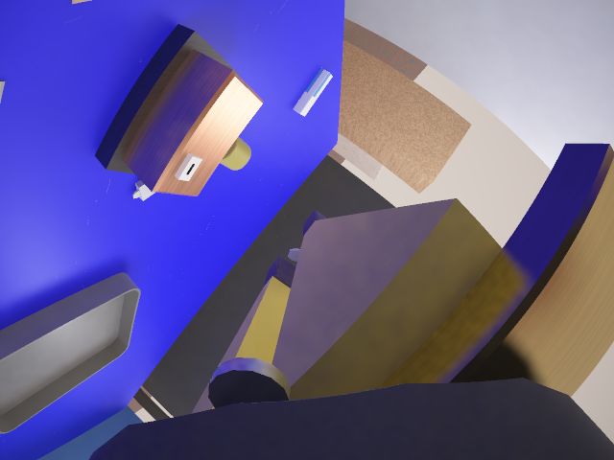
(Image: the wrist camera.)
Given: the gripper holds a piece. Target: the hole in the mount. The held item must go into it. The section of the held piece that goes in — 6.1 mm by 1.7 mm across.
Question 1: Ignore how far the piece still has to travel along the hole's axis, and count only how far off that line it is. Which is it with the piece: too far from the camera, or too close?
Too far from the camera, 4.4 mm.
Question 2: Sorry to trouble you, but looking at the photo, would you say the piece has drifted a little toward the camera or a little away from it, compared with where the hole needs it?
away
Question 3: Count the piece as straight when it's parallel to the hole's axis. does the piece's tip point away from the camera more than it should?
no
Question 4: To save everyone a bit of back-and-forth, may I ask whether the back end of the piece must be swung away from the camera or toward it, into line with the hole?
Toward
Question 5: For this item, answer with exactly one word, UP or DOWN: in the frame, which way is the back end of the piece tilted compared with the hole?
UP
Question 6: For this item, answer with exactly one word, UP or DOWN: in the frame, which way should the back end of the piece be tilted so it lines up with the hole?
DOWN
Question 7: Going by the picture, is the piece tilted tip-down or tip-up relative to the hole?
tip-down
